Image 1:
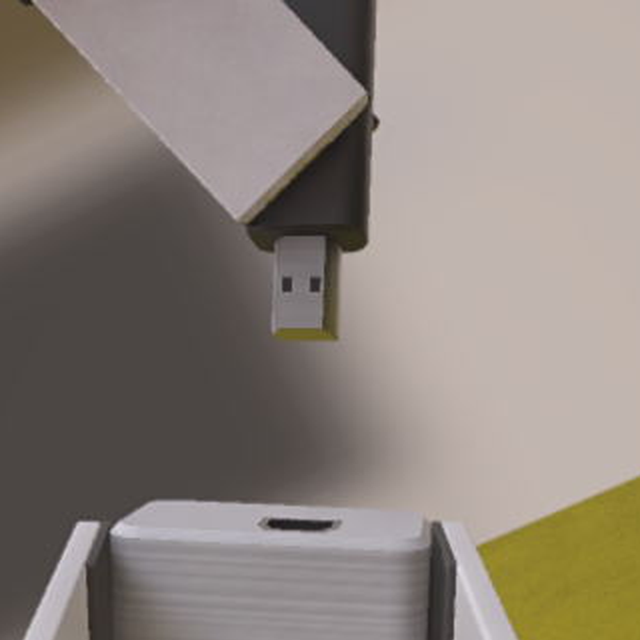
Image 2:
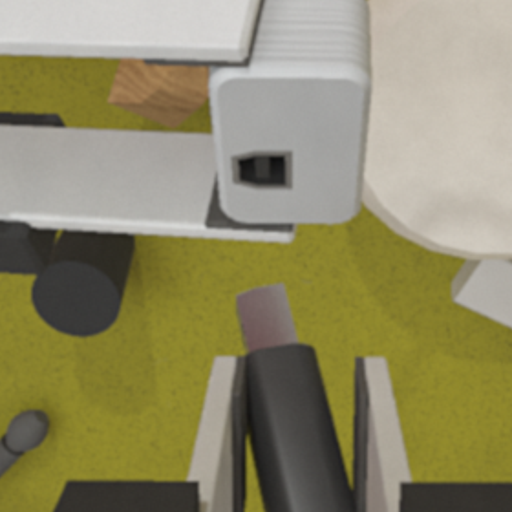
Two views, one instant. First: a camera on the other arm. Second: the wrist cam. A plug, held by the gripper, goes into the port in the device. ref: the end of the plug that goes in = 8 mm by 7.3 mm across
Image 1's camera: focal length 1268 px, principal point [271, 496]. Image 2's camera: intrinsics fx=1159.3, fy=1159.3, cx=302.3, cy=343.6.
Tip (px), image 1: [303, 336]
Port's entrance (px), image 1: [298, 525]
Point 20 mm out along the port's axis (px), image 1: [303, 369]
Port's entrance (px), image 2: [262, 170]
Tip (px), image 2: [259, 299]
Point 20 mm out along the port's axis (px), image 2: [259, 276]
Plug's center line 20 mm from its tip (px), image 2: [286, 416]
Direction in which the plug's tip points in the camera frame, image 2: [-0.22, -0.86, 0.46]
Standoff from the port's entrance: 24.2 mm
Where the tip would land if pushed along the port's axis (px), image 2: [262, 170]
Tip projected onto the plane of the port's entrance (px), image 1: [299, 525]
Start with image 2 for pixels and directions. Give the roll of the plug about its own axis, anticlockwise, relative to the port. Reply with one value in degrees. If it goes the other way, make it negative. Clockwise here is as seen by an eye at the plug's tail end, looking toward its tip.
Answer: -2
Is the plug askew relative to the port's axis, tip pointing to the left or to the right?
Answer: Left
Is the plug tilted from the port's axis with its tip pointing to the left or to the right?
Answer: Left
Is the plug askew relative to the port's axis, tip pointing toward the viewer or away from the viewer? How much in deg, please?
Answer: 1° away
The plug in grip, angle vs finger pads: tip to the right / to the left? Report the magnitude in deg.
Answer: 13° left
